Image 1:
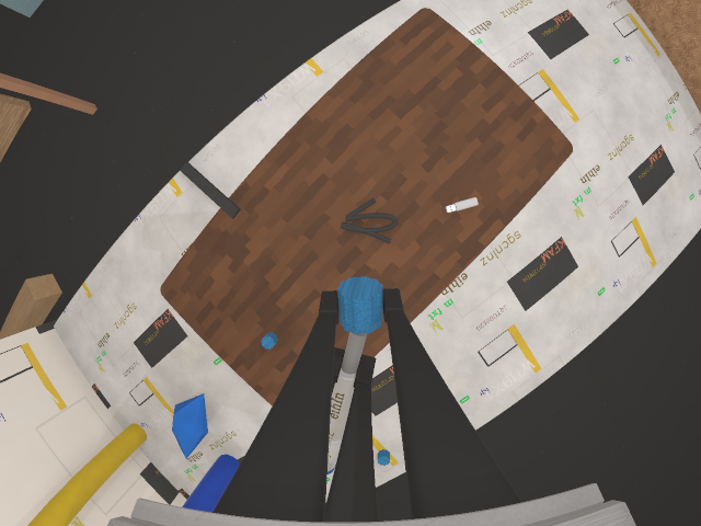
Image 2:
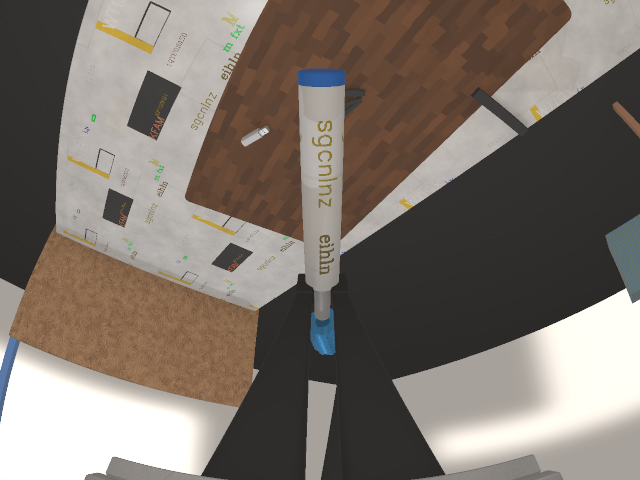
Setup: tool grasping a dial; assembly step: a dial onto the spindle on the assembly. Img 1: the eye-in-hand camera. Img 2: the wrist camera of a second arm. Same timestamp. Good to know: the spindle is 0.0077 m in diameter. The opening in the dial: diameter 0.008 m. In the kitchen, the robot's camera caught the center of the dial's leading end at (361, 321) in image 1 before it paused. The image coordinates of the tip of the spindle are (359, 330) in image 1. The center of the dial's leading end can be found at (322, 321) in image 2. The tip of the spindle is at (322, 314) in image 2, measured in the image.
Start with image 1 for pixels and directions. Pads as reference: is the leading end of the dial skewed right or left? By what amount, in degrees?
0 degrees
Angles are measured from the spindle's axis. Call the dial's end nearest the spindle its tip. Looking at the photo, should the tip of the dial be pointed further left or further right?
It should be pointed further left.
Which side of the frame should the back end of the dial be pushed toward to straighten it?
Right
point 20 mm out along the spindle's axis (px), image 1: (368, 293)
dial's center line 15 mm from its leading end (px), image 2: (328, 339)
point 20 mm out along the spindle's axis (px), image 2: (322, 338)
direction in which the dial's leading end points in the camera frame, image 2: [-0.23, -0.80, -0.55]
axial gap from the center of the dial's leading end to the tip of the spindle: 0.005 m
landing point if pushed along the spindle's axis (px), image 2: (322, 314)
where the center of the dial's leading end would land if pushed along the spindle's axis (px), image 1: (358, 330)
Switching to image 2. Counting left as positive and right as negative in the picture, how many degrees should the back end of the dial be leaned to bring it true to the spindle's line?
14°
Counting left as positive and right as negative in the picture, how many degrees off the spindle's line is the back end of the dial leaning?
-14°
